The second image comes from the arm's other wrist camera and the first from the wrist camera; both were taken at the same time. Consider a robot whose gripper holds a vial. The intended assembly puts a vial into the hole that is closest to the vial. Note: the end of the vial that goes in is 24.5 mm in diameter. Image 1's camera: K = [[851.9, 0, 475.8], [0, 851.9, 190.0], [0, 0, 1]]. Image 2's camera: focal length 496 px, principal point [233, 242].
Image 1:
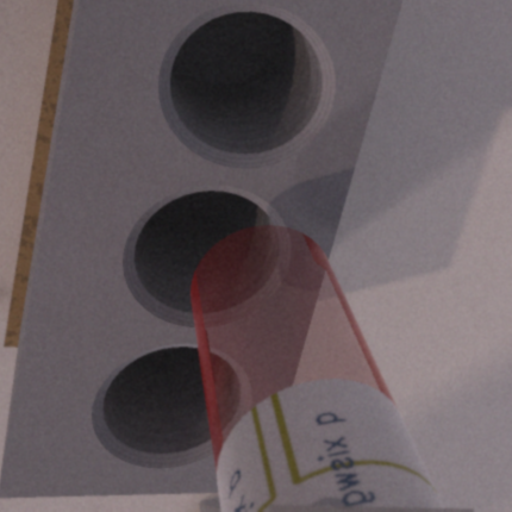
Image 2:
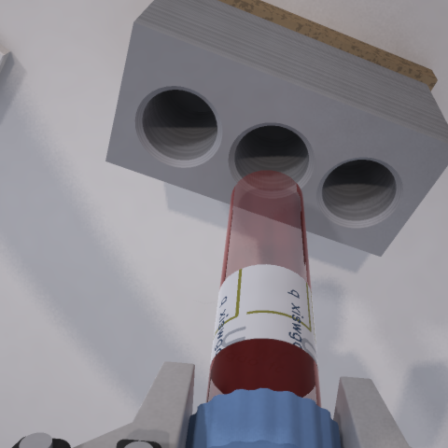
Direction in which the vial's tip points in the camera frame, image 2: [0.06, -0.62, 0.78]
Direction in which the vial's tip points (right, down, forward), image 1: [-0.36, -0.38, 0.85]

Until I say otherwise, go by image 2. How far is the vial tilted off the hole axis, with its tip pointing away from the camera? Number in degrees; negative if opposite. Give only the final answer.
1
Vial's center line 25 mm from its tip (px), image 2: [266, 246]
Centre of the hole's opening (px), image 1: [210, 258]
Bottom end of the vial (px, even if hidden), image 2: [266, 200]

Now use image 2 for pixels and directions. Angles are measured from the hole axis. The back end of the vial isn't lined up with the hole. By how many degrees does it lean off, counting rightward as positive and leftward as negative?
+2°
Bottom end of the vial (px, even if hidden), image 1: [262, 285]
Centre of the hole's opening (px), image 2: [271, 162]
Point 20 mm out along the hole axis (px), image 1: [223, 316]
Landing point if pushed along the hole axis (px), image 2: [268, 181]
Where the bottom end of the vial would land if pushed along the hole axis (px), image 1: [252, 253]
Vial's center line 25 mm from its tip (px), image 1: [286, 363]

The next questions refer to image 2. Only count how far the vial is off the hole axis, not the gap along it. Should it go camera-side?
Yes.
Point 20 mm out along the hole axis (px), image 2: [268, 194]
